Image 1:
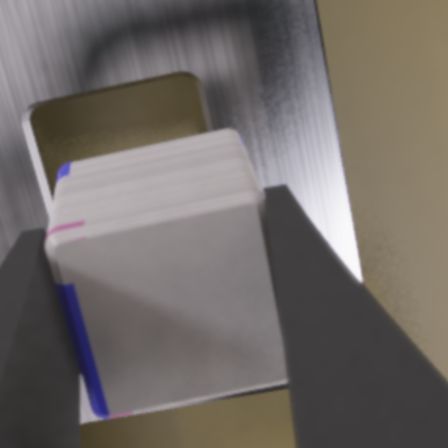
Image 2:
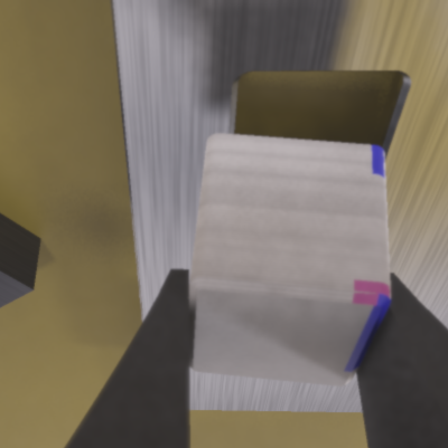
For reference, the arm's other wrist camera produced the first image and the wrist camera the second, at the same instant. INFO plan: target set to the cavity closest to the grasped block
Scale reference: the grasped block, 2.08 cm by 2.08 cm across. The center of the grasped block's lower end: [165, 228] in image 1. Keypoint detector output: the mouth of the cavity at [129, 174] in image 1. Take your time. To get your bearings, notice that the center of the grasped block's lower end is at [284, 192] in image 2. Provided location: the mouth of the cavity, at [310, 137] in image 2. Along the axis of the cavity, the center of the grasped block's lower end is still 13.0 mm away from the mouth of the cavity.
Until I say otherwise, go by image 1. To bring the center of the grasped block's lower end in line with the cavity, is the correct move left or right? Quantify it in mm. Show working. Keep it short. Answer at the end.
Leading end at [165, 228], cavity at [129, 174]
Gap along the axis ≈ 13.0 mm
Pushed straight in, it lands at [170, 188]
Its miss has a component of 43.7 px right
Scale that way ≈ 7.89 px/mm
Offset = 43.7 / 7.89 = 5.5 mm
Answer: Left, 5.5 mm

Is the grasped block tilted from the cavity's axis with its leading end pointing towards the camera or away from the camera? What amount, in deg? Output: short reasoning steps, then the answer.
If it were straight, the grasped block would be seen about 23° from end-on
It's seen about 22° from end-on
Its rear end leans 23 - 22 = 1° towards the camera, so its leading end points away from the camera
Answer: Away, 1°

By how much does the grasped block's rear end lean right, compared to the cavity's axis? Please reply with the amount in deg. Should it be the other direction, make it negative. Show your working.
Leading end at [165, 228]
20 mm back along its center line: [174, 303]
If it were straight, that would be at [155, 307]
The difference has a component of 17.2 px right
At about 10.3 px/mm, that's 17.2 / 10.3 = 1.7 mm
Its rear end leans asin(1.7 / 20) = 5° that way, so its leading end points left
Answer: +5

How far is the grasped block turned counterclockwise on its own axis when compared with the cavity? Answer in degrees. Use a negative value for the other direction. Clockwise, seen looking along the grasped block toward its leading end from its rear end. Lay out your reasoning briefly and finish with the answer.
Across its leading end, its midline runs from [85, 245] to [246, 211]
Matched to the cavity, that would run from [86, 246] to [246, 209]
So it's rolled about 1° clockwise
Answer: -1

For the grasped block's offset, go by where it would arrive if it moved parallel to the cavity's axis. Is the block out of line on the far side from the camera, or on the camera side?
On the far side from the camera, 1.0 mm.

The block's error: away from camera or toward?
Away from the camera.
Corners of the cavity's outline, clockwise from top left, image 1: [24, 111], [194, 74], [229, 234], [69, 265]
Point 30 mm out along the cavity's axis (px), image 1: [104, 275]
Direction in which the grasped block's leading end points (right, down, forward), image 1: [-0.02, -0.38, 0.92]
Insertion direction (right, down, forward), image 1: [0.07, -0.40, 0.91]
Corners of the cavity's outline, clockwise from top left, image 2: [239, 75], [408, 75], [370, 188], [230, 188]
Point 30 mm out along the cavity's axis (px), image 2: [328, 317]
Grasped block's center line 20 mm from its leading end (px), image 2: [278, 324]
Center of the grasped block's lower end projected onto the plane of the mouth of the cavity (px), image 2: [279, 120]
